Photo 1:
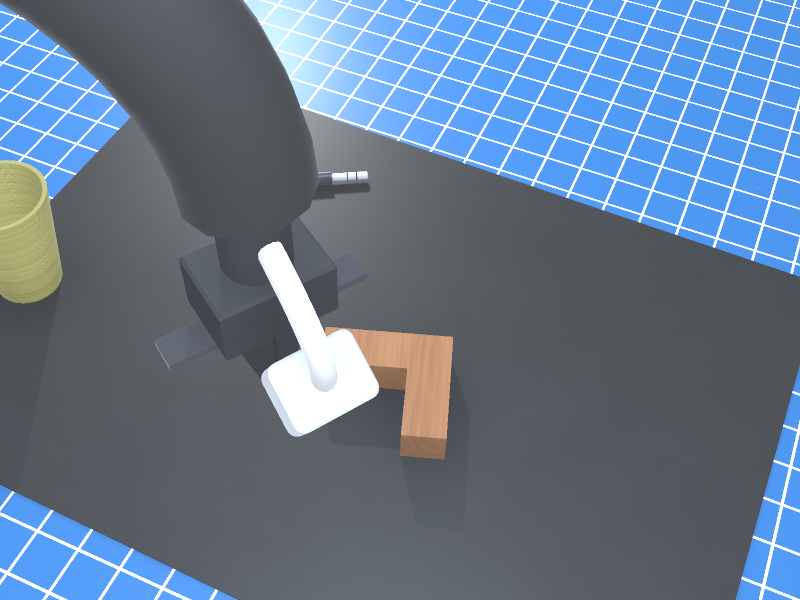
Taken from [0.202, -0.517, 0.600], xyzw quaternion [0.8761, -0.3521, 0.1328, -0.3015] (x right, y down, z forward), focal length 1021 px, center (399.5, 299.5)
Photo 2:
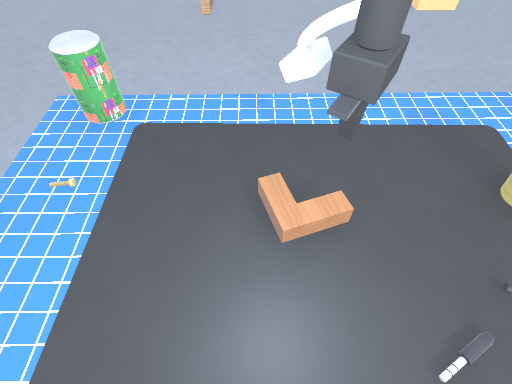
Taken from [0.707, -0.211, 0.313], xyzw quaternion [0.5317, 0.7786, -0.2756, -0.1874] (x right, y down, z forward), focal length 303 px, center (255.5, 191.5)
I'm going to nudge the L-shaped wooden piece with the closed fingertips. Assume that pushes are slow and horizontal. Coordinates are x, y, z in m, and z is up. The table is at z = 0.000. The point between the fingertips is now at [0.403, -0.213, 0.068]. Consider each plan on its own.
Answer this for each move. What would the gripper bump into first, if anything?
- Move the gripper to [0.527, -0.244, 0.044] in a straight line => Nothing
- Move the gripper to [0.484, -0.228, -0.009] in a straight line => The L-shaped wooden piece
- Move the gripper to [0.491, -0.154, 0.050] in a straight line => Nothing
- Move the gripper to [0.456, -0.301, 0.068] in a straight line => Nothing
